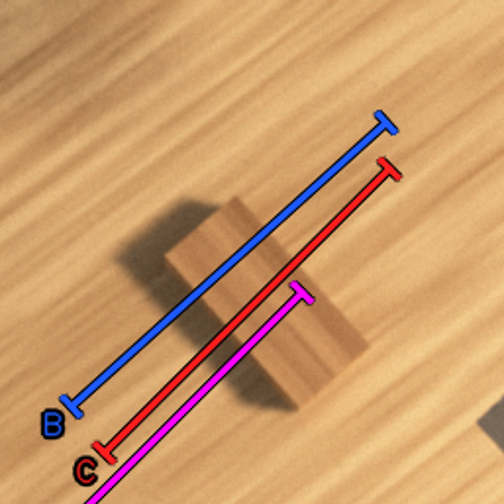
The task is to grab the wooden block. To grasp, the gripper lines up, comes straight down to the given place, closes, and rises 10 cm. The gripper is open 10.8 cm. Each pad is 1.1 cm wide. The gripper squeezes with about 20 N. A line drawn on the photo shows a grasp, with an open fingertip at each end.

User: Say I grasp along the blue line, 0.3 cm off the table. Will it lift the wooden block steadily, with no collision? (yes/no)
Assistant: yes
